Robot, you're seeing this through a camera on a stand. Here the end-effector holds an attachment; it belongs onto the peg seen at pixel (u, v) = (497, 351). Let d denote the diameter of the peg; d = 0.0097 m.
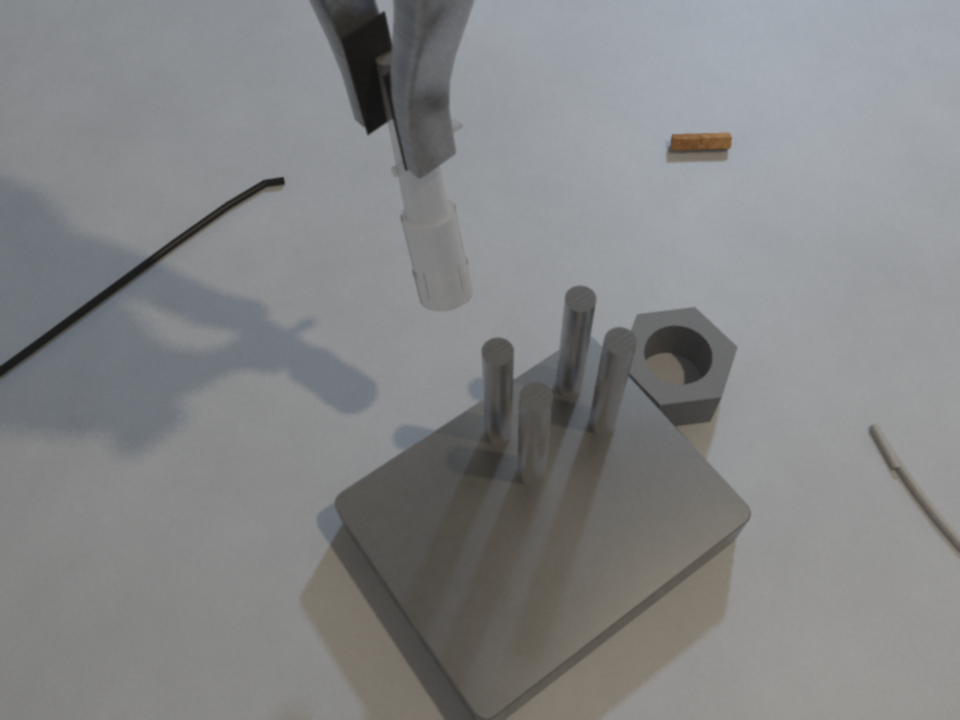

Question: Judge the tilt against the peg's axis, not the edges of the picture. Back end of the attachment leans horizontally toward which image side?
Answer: Left

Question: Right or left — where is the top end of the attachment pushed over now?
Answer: It is pushed over to the left.

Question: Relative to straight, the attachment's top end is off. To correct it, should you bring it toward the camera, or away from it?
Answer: toward

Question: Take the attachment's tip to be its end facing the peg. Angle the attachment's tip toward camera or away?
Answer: away

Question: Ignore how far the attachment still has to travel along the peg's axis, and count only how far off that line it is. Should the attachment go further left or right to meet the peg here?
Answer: right

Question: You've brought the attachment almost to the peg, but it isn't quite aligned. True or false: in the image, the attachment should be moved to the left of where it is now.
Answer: False

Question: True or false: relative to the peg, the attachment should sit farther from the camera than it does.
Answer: False

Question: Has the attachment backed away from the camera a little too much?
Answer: Yes
